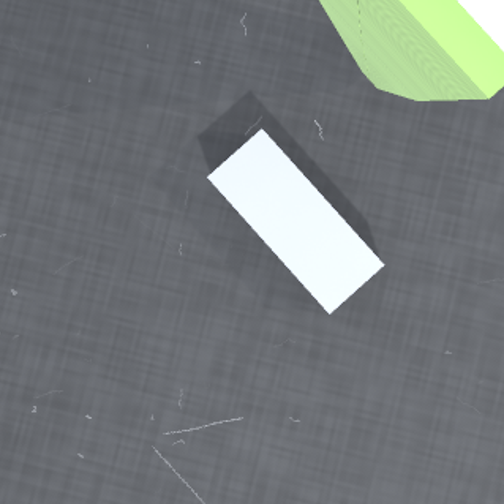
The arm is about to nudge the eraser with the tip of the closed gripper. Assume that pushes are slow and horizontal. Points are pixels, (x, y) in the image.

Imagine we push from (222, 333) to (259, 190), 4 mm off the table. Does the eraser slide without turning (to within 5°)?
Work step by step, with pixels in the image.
In the image, it goes mostly up.
The center of mass is at (296, 222).
The push's line passes left of the center of mass.
Pushing up, left of the center of mass, turns it clockwise.
Answer: No.
